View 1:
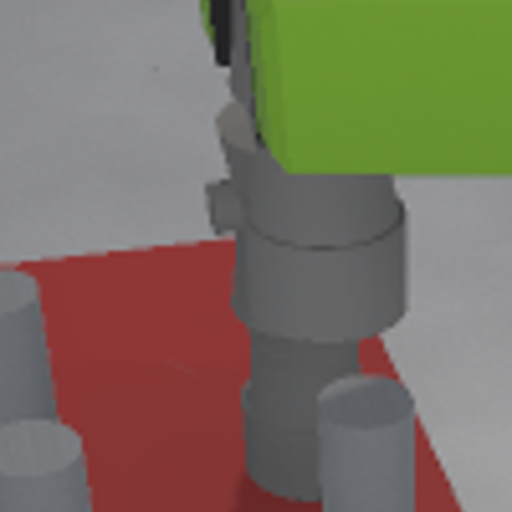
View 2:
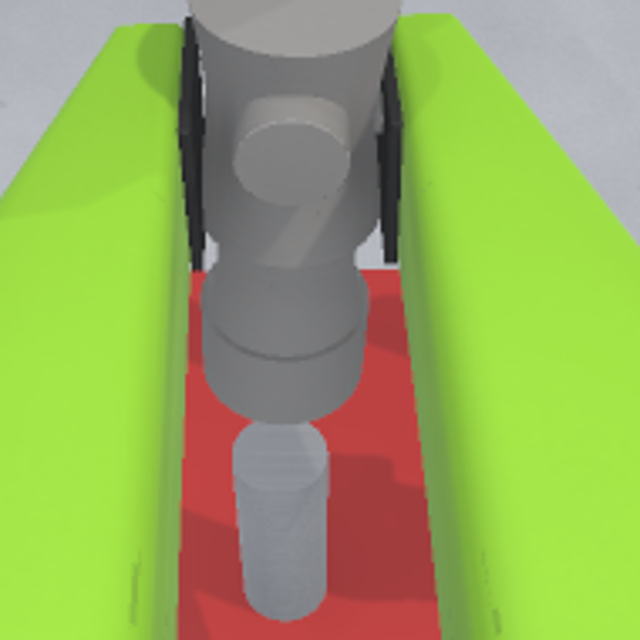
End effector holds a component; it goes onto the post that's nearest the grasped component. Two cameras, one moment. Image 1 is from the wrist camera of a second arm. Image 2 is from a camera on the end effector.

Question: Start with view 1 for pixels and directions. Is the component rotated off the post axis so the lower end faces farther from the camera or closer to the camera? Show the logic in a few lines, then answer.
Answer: Lower end at (329, 305)
10 mm back along its center line: (324, 209)
If it were straight, that would be at (325, 211)
The difference has a component of 2.4 px farther from the camera
At about 5.29 px/mm, that's 2.4 / 5.29 = 0.5 mm
Its rear end leans asin(0.5 / 10) = 3° that way, so its lower end points closer to the camera
=> closer

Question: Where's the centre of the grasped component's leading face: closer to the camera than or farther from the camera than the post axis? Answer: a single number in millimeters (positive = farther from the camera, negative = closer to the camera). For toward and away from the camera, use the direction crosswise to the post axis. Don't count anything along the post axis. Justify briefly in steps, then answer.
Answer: View 1: lower end at (329, 305), post at (365, 401)
View 2: lower end at (282, 362), post at (279, 454)
Let g be the gap along the axis, d the offset away from view 1's camera, and s the offset to the right in view 1
s ≈ -3.2 mm
In view 1 it looks 9.2 mm out along the axis: 0.84 g + 0.55 d = 9.2
In view 2 it looks 0.7 mm across the axis (right is positive): 0.96 d - 0.27 s = 0.7
Solving: g = 11.1 mm, d = -0.2 mm
=> -0.2
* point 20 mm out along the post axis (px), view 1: (359, 221)
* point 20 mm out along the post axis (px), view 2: (274, 328)
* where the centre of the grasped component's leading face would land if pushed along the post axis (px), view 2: (285, 429)
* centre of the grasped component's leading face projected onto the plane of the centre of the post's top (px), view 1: (334, 402)

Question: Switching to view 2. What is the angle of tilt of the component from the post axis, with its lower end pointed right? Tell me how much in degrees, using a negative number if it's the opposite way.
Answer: -3

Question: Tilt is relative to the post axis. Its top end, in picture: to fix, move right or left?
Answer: left
